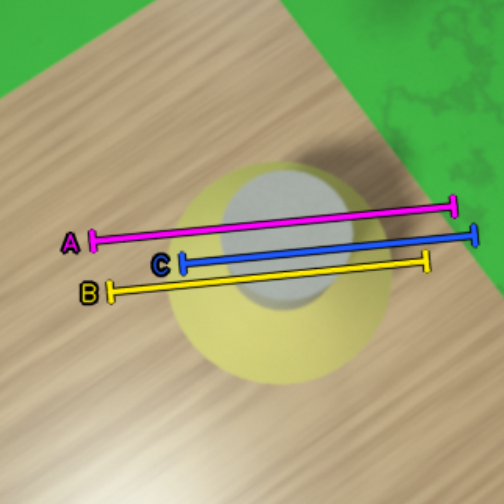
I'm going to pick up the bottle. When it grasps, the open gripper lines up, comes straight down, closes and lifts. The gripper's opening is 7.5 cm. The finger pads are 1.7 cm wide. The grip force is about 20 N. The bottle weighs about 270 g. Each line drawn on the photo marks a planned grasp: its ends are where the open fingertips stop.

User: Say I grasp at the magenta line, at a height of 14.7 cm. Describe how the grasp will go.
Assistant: The fingers miss it, and close on air.
